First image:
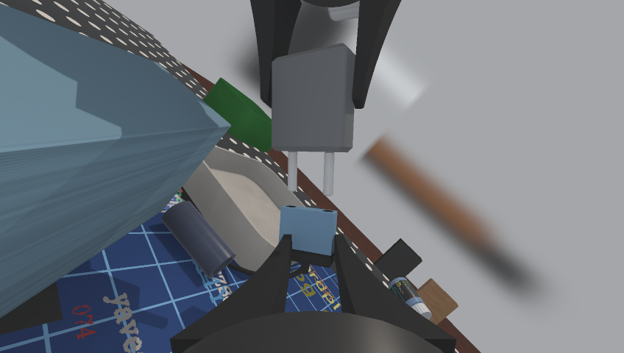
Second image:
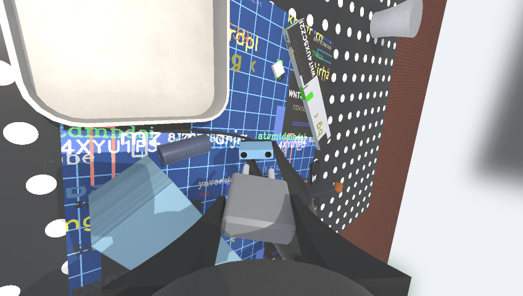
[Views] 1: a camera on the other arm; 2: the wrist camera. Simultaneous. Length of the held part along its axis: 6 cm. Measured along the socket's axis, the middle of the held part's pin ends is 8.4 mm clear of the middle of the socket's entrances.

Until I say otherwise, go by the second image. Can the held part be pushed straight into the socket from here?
No. Tilt the held part's rear end 4° closer to the camera, pivoting on its leading end. Twist it 12° counterclockwise, as seen from its rear end. Shift the held part 2.0 mm left and 7.4 mm closer to the camera. Then slide it straight in.
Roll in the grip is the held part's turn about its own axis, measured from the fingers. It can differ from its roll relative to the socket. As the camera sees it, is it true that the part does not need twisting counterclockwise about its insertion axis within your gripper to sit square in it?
No
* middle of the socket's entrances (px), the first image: [309, 208]
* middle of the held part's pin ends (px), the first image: [309, 193]
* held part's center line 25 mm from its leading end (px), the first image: [310, 137]
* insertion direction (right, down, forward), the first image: [-0.07, 1.00, 0.04]
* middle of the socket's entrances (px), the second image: [256, 154]
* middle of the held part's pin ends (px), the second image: [258, 168]
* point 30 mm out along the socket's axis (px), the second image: [256, 173]
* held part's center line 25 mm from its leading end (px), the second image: [258, 188]
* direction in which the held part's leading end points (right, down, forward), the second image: [-0.01, -0.45, 0.89]
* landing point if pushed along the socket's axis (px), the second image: [258, 163]
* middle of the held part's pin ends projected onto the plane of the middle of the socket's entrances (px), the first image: [308, 211]
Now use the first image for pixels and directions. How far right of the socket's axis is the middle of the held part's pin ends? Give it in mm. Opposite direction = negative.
-0.4
